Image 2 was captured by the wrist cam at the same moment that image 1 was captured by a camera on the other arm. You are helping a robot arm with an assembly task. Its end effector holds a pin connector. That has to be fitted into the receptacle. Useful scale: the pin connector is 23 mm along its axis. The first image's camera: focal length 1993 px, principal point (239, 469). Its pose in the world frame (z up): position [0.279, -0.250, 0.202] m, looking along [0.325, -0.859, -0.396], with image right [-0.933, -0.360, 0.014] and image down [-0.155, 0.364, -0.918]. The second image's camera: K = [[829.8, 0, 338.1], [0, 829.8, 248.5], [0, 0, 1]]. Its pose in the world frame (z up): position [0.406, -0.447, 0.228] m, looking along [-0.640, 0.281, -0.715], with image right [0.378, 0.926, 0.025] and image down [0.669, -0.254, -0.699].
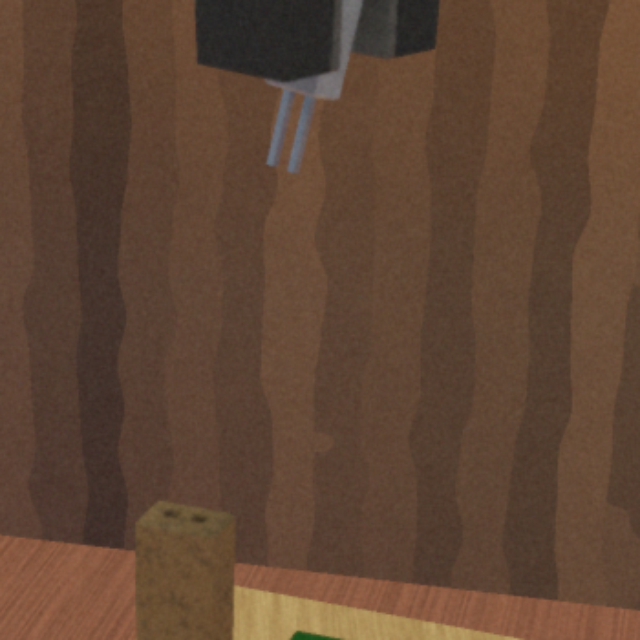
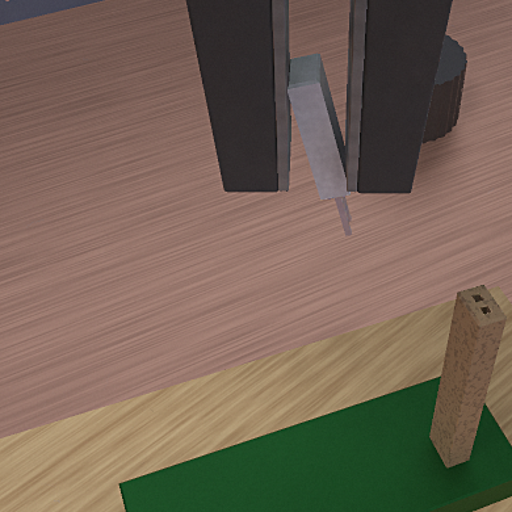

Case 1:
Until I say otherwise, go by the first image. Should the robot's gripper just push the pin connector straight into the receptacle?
Not yet. Swing the pin connector's tail end 12 degrees to the left and 8 degrees toward the viewer, pivoting on its bottom. Turn it 22 degrees anticlockwise, as seen from its tail end. Shift the pin connector 8.1 mm to the left and 21.8 mm toward the viewer. Then slide it straight in.
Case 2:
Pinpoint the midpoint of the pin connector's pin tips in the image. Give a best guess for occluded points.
(282, 168)
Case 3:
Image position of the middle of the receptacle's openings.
(185, 516)
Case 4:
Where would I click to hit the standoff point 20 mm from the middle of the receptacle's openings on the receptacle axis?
(186, 292)
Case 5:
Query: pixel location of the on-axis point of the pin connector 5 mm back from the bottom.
(295, 114)
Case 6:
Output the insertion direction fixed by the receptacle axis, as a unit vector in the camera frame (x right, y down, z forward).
[-0.01, 0.92, 0.40]
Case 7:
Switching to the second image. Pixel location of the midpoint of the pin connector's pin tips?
(348, 226)
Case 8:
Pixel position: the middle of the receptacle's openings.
(482, 303)
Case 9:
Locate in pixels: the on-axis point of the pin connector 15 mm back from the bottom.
(320, 128)
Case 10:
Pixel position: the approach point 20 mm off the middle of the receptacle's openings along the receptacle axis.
(503, 208)
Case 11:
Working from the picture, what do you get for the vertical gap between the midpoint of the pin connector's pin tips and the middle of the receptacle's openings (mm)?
24.7
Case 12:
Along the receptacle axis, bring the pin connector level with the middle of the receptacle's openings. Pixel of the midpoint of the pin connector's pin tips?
(342, 348)
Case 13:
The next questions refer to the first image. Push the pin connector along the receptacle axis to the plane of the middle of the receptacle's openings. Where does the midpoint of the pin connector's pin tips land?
(276, 421)
